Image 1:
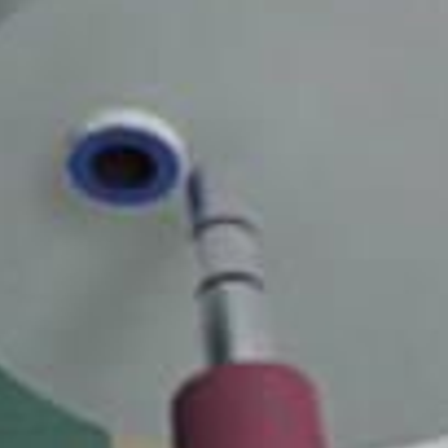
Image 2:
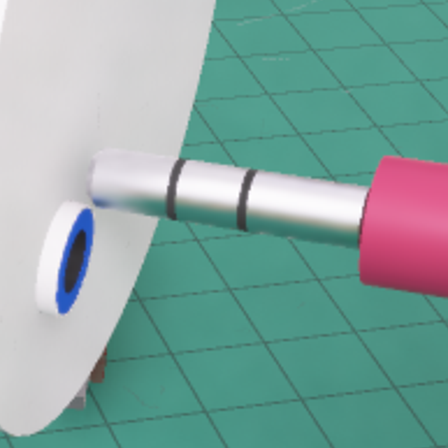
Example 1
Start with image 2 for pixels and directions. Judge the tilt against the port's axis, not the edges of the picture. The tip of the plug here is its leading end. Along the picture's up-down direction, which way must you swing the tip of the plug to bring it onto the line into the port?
Upward

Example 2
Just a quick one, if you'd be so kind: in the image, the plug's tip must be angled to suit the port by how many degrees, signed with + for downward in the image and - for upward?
-4.2°

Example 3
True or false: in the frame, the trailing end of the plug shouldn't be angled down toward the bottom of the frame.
False

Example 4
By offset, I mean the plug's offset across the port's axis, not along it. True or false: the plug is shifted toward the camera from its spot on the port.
True

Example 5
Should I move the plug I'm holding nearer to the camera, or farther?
I should move it farther.

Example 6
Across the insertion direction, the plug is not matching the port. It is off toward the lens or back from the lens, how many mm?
Toward the lens, 2.5 mm.

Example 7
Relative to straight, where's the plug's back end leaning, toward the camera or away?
It's leaning toward the camera.

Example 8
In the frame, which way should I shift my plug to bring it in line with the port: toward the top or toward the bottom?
bottom

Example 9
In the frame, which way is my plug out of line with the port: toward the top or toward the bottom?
top
